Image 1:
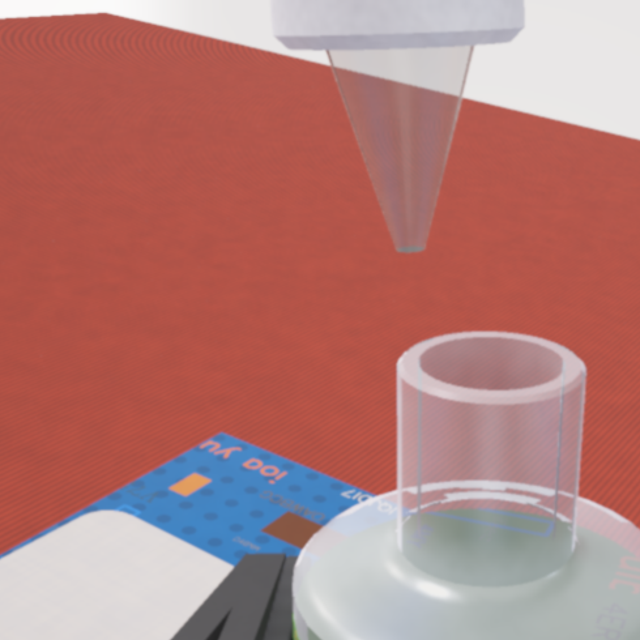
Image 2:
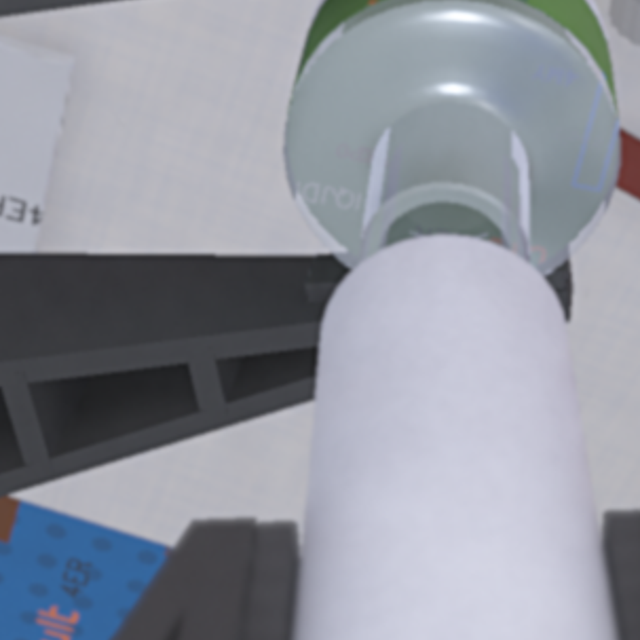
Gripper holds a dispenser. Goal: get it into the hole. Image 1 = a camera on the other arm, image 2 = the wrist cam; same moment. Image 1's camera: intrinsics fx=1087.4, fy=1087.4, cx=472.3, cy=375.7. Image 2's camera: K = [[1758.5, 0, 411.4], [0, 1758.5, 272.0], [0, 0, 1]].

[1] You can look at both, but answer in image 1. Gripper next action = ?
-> Tilt the dispenser's rear end 3.1 degrees to the right and 3.4 degrees toward the viewer, pivoting on its leading end. Move the dispenser 6.6 mm to the right and 1.0 mm toward the viewer. Then slide it straight in.

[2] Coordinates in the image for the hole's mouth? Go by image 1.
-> (491, 361)

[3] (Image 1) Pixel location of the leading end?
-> (410, 249)

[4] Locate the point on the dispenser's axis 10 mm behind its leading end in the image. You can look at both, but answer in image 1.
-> (403, 118)

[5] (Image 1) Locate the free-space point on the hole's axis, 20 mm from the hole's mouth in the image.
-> (500, 108)

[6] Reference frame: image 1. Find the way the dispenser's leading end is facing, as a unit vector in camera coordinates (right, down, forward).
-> [0.03, 0.95, 0.32]

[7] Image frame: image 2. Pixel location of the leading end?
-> (440, 246)

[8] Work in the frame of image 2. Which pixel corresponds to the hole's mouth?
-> (444, 259)

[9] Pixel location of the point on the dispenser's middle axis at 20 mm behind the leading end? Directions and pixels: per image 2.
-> (444, 371)

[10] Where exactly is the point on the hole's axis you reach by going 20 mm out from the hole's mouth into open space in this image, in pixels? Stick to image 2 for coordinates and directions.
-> (436, 390)

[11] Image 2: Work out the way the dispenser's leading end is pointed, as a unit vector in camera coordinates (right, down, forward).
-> [0.00, -0.47, 0.88]

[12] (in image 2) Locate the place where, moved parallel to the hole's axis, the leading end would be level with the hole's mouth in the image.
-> (444, 194)

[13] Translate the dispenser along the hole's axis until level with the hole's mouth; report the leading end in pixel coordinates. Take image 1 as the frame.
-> (410, 355)
